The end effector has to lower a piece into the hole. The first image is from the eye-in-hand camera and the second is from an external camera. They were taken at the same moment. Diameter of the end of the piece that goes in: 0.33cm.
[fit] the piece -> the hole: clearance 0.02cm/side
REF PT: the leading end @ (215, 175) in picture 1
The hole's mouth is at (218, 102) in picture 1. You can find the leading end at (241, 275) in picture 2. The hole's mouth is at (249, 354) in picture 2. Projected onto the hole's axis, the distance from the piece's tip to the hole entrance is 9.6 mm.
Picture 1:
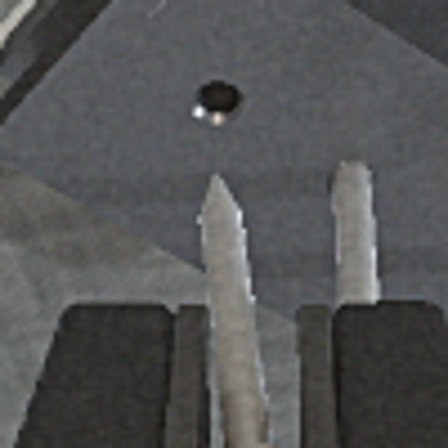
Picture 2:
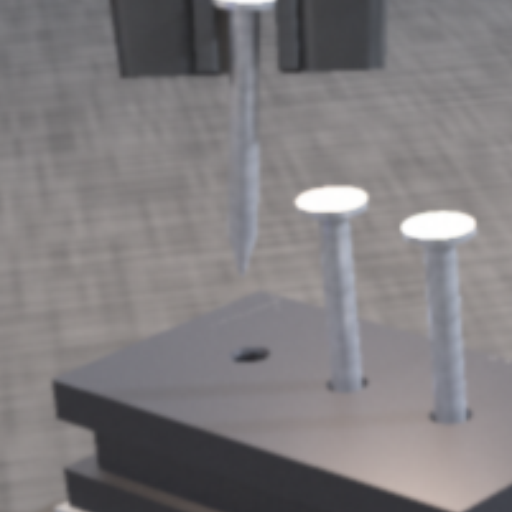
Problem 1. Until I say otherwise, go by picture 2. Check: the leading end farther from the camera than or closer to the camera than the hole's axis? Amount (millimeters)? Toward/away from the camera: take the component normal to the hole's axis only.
0.0 mm
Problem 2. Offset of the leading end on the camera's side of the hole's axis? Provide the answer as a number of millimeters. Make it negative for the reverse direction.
0.0
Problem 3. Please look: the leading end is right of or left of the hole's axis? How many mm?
0.0 mm
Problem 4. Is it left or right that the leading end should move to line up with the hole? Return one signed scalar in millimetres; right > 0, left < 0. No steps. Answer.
0.0
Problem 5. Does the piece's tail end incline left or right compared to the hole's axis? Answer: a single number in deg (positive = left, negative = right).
-6
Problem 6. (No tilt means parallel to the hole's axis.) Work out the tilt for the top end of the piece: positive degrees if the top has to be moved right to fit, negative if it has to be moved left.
-6°
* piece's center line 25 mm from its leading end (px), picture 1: (244, 409)
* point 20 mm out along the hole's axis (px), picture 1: (212, 265)
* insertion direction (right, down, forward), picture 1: [0.02, -0.56, 0.83]
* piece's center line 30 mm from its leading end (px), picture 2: (245, 12)
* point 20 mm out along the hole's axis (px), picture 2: (232, 186)
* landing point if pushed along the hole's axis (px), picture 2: (249, 354)
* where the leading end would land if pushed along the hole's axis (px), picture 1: (218, 102)
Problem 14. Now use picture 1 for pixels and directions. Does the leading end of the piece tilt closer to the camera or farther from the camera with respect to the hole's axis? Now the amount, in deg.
0°
